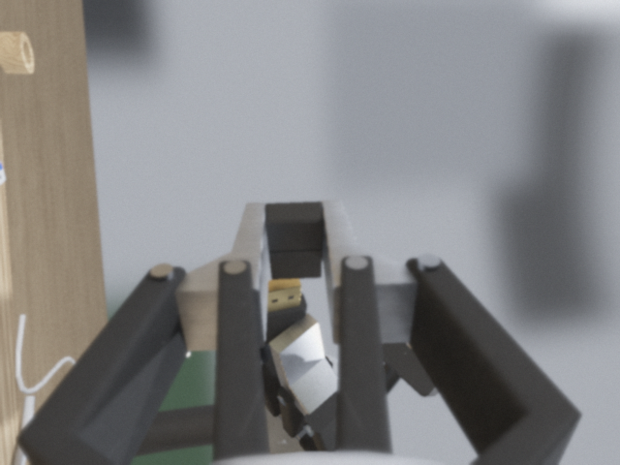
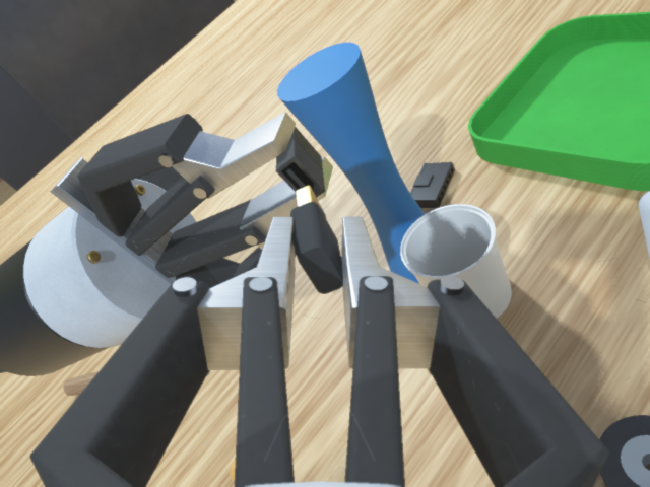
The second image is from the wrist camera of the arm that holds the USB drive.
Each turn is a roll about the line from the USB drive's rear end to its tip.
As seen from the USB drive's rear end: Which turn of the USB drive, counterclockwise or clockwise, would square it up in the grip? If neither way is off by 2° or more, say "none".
Clockwise
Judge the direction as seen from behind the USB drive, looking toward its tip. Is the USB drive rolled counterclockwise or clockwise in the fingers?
Counterclockwise
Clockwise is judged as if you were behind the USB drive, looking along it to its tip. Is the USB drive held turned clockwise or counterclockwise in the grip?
Counterclockwise
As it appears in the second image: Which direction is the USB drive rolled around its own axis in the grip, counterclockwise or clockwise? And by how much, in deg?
Counterclockwise, 24°
